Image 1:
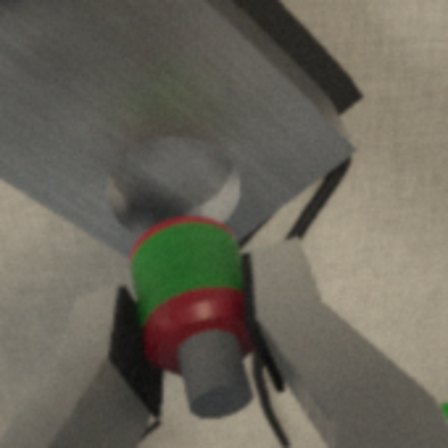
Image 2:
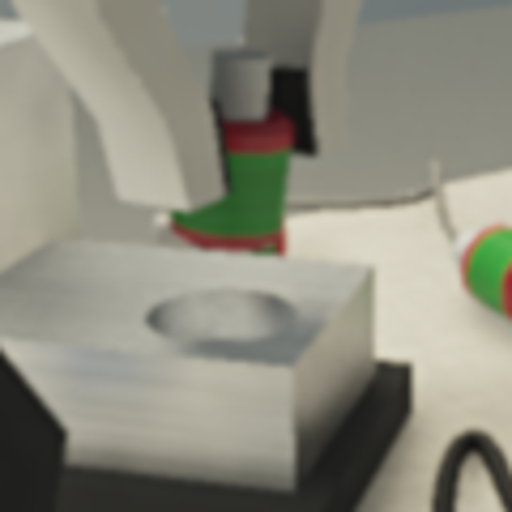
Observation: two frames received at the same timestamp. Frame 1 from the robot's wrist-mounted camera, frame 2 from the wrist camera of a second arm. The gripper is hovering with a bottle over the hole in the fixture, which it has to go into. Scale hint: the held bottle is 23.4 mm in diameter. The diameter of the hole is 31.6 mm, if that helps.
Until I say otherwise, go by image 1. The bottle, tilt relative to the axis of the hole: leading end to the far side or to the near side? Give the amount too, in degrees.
near side, 3 degrees

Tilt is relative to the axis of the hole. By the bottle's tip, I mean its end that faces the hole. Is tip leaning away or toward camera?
toward

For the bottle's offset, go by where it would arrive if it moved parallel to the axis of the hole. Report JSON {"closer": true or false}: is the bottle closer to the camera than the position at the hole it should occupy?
{"closer": false}

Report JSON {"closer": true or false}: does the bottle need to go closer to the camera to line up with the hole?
{"closer": true}

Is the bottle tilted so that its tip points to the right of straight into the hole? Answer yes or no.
no

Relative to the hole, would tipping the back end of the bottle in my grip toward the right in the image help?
No
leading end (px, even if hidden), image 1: [182, 250]
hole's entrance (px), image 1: [173, 193]
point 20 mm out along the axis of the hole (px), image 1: [179, 251]
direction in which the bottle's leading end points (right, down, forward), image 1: [-0.21, -0.72, 0.66]
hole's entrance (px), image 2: [221, 314]
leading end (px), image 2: [225, 237]
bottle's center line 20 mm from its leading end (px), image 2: [233, 144]
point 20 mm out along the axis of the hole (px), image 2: [217, 224]
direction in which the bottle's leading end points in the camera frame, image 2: [-0.11, 0.96, 0.25]
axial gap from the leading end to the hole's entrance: 18 mm
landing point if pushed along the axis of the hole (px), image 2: [228, 317]
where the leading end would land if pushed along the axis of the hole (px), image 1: [177, 200]

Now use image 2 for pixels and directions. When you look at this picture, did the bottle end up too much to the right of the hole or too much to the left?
right

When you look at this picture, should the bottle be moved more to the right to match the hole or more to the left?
left
